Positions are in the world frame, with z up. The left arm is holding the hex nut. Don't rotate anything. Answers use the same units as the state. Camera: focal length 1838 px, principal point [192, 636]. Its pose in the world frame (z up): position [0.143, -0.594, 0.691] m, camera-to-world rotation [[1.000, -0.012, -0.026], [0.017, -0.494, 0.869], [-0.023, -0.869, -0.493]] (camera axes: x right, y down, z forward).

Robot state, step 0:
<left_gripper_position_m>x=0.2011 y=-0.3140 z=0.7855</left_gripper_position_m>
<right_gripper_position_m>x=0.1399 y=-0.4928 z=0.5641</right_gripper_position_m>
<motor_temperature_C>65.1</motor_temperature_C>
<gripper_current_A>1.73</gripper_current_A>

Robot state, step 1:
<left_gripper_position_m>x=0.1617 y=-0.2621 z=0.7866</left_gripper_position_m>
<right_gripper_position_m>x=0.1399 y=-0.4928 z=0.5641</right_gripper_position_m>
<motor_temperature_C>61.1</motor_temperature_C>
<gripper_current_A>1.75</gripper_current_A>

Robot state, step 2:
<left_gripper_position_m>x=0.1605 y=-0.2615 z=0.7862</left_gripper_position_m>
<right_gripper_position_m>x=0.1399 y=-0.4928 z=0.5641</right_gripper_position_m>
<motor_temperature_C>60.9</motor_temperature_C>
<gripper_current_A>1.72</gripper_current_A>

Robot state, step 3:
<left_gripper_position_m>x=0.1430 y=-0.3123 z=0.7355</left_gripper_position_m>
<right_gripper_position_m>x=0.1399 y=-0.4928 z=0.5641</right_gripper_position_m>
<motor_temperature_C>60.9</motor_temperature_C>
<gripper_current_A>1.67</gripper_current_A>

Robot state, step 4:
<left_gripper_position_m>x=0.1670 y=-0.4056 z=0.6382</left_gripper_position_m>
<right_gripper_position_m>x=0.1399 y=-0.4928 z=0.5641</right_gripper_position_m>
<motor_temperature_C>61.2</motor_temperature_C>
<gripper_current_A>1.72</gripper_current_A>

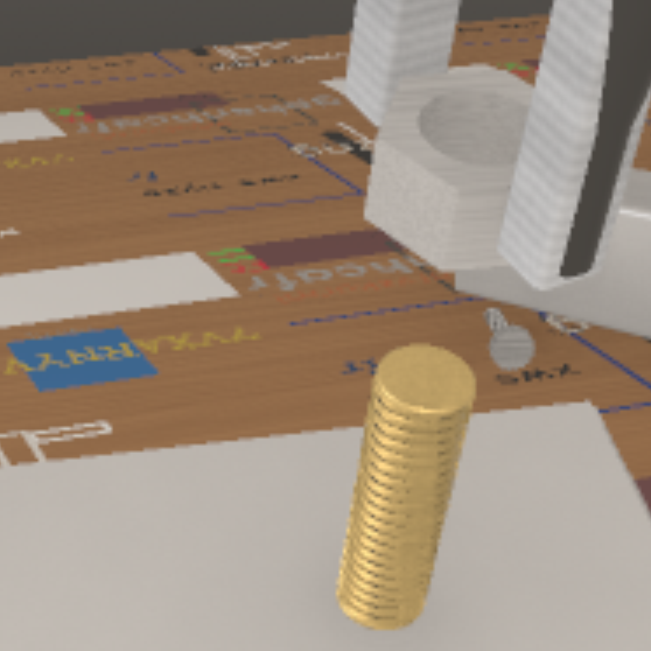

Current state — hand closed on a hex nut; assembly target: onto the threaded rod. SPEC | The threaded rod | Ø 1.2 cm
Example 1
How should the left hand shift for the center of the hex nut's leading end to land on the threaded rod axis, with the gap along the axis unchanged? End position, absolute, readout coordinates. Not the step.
x=0.1666 y=-0.4053 z=0.6383
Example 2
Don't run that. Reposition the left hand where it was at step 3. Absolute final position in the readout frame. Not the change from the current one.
x=0.1430 y=-0.3123 z=0.7355
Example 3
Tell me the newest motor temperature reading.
61.2 C
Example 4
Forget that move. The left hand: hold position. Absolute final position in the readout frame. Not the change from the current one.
x=0.1670 y=-0.4056 z=0.6382
